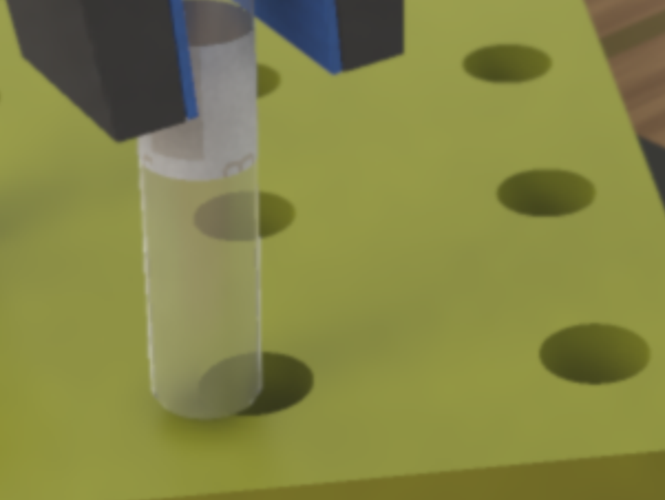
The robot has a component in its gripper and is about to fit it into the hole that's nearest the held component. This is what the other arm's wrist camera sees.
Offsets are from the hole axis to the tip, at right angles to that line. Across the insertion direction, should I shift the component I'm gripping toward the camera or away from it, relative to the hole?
I should shift it away from the camera.

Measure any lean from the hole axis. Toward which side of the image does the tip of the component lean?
Left

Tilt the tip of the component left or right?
Right

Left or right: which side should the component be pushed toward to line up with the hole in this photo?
right

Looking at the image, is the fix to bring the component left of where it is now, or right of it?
The fix is to bring it right.
